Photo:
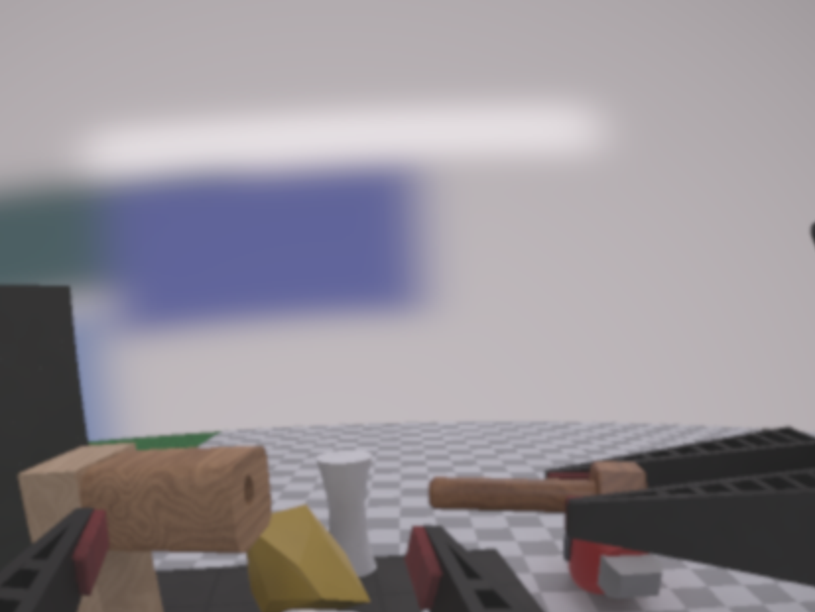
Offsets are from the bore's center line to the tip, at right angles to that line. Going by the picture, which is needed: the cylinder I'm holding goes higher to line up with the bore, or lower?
higher
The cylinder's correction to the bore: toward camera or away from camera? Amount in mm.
Away from camera, 8.5 mm.
